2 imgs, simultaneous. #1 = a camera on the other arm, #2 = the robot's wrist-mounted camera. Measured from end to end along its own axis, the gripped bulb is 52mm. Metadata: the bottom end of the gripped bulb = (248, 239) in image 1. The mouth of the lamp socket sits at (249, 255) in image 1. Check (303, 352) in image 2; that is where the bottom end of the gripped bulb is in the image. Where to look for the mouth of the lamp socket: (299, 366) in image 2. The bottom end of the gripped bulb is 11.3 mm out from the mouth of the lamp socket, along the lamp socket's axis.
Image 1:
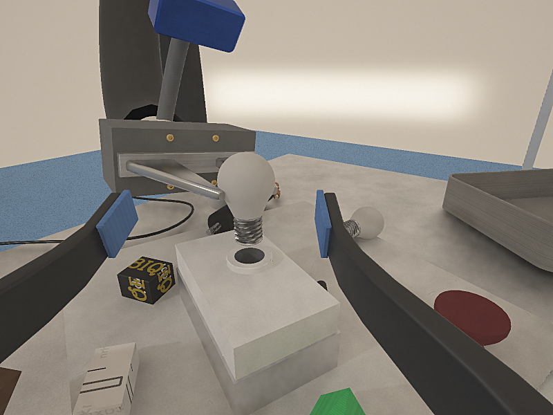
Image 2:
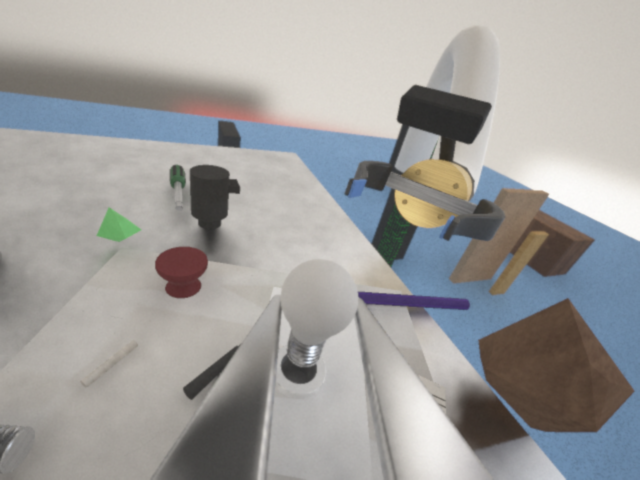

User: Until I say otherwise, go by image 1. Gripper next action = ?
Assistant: It's lined up and straight, so slide it straight in.
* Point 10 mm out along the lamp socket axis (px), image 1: (249, 241)
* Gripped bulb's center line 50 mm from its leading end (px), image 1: (245, 157)
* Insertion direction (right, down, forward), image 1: [0.00, 0.92, 0.40]
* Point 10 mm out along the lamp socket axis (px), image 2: (302, 354)
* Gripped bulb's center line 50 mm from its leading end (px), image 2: (326, 273)
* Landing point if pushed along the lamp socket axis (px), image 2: (299, 366)
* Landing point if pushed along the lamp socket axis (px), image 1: (249, 255)
